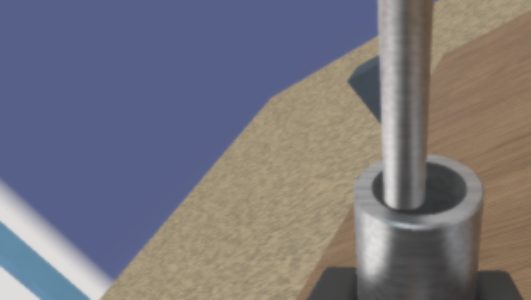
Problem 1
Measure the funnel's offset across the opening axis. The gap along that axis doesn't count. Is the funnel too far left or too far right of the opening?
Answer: left
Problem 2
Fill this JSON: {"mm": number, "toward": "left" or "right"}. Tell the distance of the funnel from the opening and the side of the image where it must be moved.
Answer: {"mm": 2.1, "toward": "right"}
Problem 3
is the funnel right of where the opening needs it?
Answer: no
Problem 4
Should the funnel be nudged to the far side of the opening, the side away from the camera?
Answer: Yes
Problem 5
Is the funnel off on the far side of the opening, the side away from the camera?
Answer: No
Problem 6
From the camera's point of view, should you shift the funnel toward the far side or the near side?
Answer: The far side
